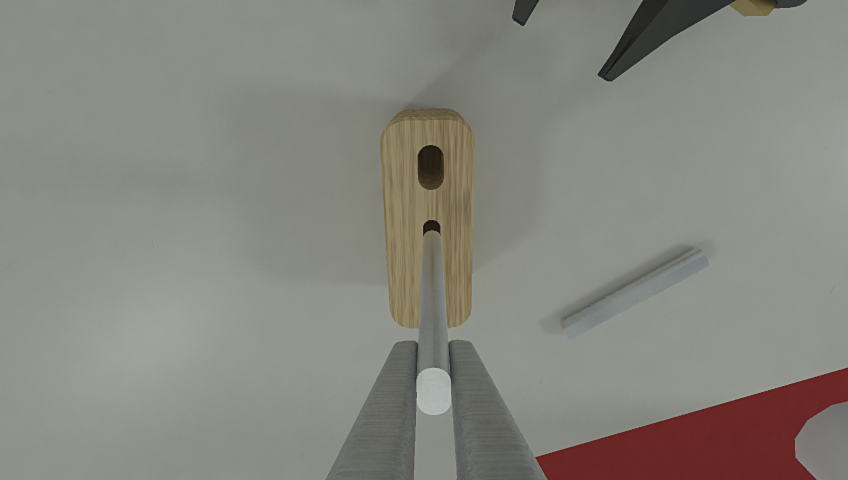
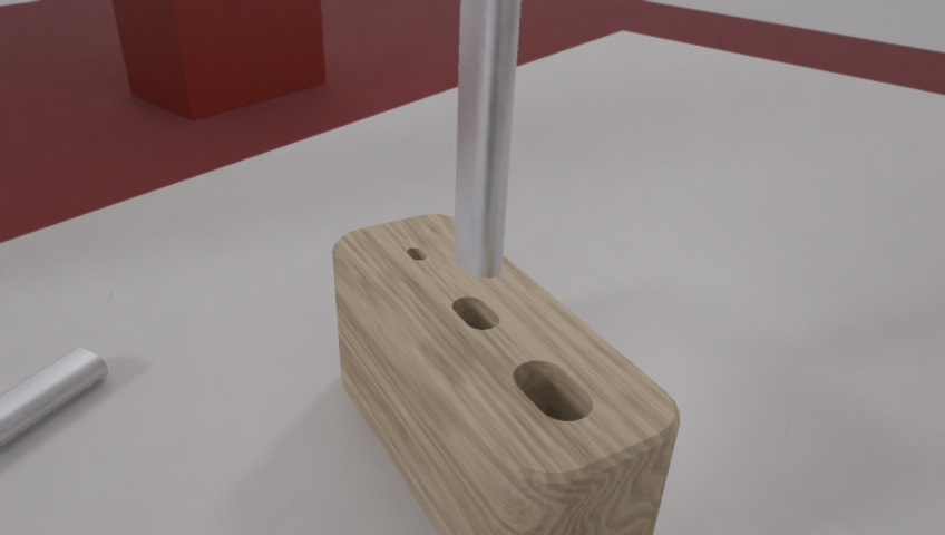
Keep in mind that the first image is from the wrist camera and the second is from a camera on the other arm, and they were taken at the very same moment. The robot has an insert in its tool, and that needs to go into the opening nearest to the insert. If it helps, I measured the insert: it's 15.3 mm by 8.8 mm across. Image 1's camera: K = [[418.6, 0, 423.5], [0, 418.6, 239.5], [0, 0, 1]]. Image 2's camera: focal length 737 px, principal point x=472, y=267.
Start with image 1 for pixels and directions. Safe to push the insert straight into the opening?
Yes. It's lined up and straight, so guide it straight in.
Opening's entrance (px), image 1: x=431, y=234
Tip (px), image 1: x=432, y=245
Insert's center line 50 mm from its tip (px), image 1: x=432, y=298
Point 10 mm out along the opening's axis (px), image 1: x=432, y=241
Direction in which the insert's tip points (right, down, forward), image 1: [0.01, -0.37, 0.93]
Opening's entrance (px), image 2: x=475, y=312
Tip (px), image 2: x=477, y=262
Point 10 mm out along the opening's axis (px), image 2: x=477, y=280
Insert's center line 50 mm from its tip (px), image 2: x=487, y=60
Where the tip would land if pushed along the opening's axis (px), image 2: x=475, y=312
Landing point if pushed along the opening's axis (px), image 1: x=432, y=234
